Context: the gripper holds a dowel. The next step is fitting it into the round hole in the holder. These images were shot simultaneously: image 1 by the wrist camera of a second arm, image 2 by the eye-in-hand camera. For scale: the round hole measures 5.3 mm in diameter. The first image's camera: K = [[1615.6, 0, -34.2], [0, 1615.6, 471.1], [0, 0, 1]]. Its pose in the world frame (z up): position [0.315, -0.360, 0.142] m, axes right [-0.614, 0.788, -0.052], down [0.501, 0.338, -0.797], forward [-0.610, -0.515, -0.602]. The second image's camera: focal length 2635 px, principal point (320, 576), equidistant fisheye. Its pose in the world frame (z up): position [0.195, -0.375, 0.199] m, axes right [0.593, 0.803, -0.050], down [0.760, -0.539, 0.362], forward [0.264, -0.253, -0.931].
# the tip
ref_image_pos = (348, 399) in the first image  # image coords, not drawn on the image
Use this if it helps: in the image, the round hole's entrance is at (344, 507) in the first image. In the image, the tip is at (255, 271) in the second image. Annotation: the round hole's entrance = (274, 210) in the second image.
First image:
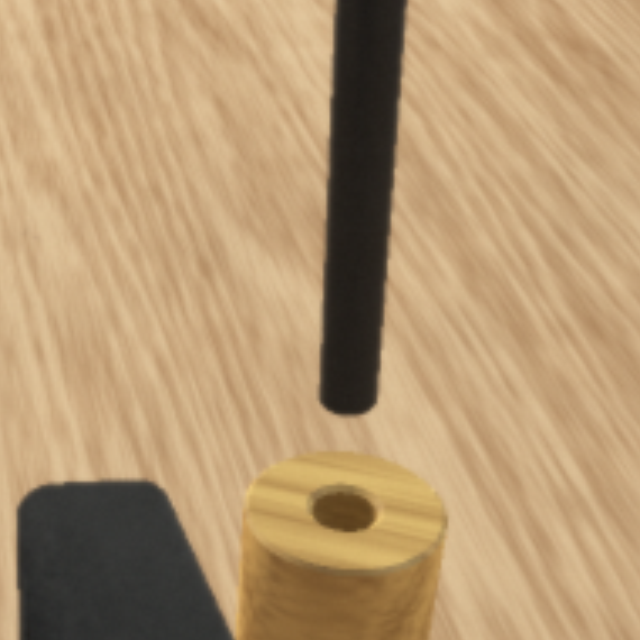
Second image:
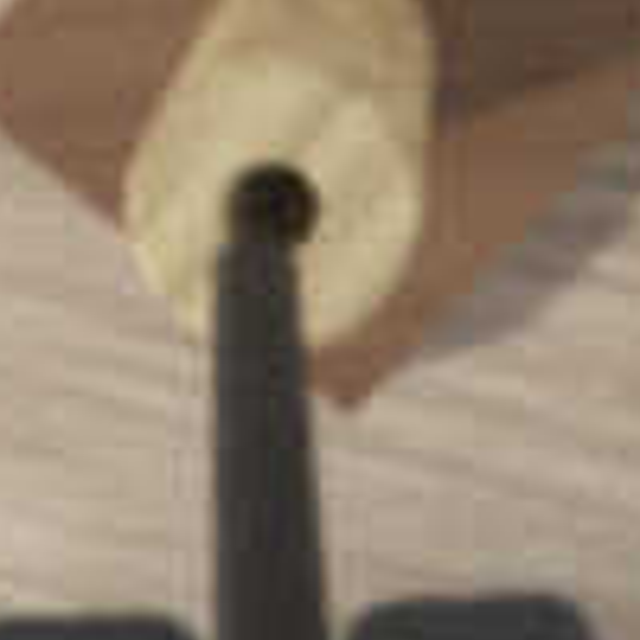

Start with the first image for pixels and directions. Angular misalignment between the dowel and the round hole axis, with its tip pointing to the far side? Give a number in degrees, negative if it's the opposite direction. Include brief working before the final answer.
If it were straight, the dowel would be seen about 56° from end-on
It's seen about 49° from end-on
Its rear end leans 56 - 49 = 7° to the near side, so its tip points to the far side
Final answer: 7

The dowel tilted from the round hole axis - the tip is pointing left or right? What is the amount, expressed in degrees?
2° right

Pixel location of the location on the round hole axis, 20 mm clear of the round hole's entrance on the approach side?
(368, 297)

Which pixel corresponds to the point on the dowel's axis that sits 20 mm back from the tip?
(360, 182)

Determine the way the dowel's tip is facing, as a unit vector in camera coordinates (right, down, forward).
[0.12, 0.72, 0.68]

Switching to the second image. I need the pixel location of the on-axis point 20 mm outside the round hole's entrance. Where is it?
(246, 307)

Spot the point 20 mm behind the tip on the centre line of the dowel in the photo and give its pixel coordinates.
(262, 426)

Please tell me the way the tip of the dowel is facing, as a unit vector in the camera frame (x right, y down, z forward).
[-0.04, -0.45, 0.89]

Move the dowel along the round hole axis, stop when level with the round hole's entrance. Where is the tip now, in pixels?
(270, 222)

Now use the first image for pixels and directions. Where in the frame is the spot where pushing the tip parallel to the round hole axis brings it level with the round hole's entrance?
(336, 507)
